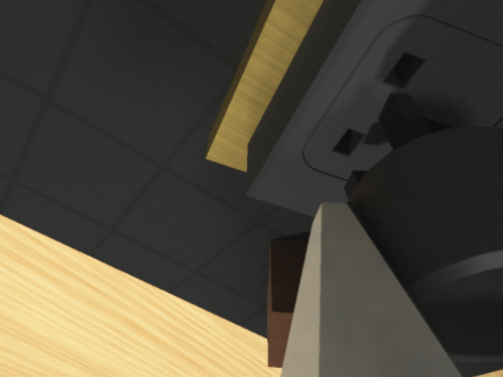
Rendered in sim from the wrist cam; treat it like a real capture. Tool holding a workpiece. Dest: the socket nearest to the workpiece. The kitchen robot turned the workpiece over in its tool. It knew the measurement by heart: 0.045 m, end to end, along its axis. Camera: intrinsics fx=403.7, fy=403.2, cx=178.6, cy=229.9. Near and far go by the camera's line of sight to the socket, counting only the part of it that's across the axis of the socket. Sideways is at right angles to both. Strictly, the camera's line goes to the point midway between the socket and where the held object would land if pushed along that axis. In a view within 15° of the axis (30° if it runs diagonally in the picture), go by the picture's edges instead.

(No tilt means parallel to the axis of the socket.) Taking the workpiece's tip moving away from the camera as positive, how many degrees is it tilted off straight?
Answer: -8°
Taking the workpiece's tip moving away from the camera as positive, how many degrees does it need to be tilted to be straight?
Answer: 8°
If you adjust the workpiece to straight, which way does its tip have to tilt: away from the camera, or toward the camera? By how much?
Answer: Away from the camera, 8 degrees
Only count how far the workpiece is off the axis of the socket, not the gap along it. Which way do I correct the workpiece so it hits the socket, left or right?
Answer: right
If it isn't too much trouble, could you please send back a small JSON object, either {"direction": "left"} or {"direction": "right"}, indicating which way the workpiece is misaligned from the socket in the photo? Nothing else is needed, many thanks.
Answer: {"direction": "left"}
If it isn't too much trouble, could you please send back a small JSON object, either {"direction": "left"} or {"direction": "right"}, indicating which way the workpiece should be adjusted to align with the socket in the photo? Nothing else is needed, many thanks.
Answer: {"direction": "right"}
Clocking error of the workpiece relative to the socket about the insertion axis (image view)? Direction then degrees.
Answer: CCW 15 deg
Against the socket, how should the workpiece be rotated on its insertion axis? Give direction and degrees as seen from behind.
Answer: Clockwise 15°
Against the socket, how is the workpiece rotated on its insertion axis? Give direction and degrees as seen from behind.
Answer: Anticlockwise 15°
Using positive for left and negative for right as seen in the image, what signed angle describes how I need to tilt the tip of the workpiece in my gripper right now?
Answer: -3°
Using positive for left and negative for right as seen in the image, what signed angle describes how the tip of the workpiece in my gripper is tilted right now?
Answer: 3°
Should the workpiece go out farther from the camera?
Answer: Yes
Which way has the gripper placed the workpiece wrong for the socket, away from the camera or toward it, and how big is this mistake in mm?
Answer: Toward the camera, 2.9 mm.
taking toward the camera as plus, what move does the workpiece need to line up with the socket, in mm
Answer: -2.9 mm
